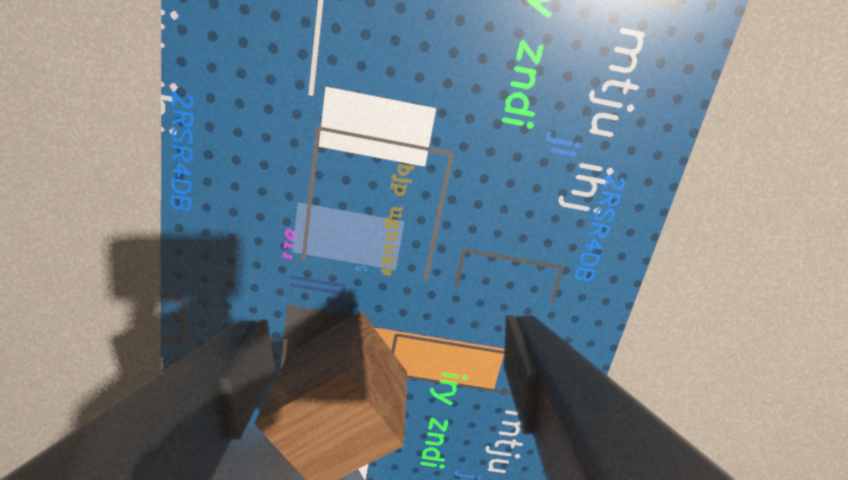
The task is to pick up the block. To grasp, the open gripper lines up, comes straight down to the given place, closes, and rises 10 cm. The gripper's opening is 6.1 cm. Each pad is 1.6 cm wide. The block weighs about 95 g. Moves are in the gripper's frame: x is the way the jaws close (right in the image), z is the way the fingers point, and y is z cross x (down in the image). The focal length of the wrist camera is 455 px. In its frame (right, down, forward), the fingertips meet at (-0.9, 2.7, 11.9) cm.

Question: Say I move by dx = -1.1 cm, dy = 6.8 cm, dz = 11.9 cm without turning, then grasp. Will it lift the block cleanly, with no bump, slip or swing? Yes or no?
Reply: No

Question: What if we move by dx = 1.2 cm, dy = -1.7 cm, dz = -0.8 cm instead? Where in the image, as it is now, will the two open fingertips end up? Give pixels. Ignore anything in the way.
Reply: (302, 299) and (563, 294)

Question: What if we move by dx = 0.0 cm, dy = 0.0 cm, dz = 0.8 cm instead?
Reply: (280, 330) and (499, 326)
